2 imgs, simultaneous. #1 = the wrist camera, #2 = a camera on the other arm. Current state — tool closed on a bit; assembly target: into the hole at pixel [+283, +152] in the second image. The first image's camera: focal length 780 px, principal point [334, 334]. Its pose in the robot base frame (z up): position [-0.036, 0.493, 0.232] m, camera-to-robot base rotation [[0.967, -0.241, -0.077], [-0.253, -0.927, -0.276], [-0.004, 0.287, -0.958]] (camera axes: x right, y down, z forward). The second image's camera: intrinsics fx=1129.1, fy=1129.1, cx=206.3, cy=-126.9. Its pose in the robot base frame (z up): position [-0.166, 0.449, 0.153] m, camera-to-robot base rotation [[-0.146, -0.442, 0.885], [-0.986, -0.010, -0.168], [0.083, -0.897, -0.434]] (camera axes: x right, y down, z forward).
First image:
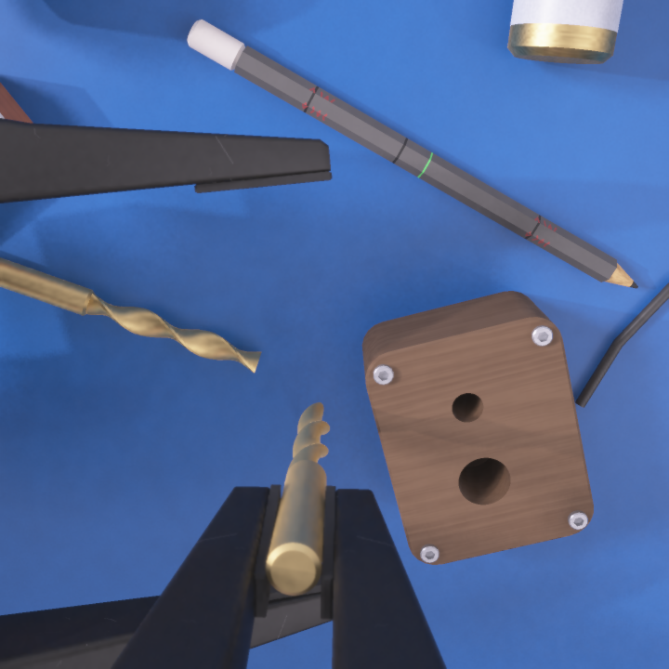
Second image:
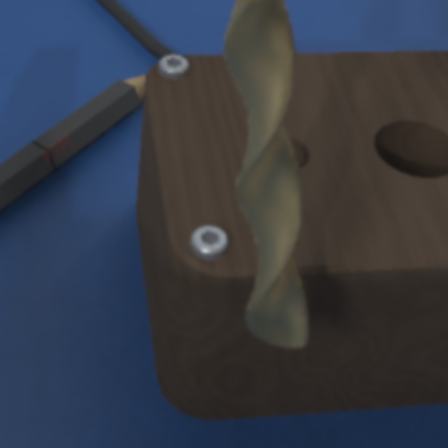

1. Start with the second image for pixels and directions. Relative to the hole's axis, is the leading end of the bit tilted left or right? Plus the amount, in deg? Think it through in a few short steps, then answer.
Leading end at [277, 333]
30 mm back along its center line: [265, 151]
If it were straight, that would be at [305, 153]
The difference has a component of 39.3 px left
At about 8.4 px/mm, that's 39.3 / 8.4 = 4.7 mm
Its back end leans asin(4.7 / 30) = 9° that way, so its leading end points right
So: 9° right
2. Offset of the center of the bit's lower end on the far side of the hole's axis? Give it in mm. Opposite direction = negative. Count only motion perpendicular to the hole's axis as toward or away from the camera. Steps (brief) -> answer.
The second image: leading end at [277, 333], hole at [283, 152]
The first image: leading end at [315, 416], hole at [467, 407]
Let g be the gap along the axis, d the offset away from the second image's camera, and s the offset to the right in the second image
s ≈ 3.0 mm
In the second image it looks -22.9 mm out along the axis: 0.78 g + 0.63 d - 0.01 s = -22.9
In the first image it looks -38.7 mm across the axis (right is positive): 0.89 d - 0.45 s = -38.7
Solving: g = 4.6 mm, d = -42.0 mm
So: -42.0
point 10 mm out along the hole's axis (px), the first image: [473, 422]
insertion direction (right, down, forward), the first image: [0.00, -0.29, 0.96]
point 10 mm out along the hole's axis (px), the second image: [290, 104]
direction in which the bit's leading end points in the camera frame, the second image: [0.07, 0.90, 0.42]
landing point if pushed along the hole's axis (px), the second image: [273, 358]
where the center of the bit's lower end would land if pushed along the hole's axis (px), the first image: [316, 409]
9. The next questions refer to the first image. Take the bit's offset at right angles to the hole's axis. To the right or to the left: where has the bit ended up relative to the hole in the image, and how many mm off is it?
To the left, 41.4 mm
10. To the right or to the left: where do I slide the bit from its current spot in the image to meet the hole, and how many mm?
To the right, 41.4 mm
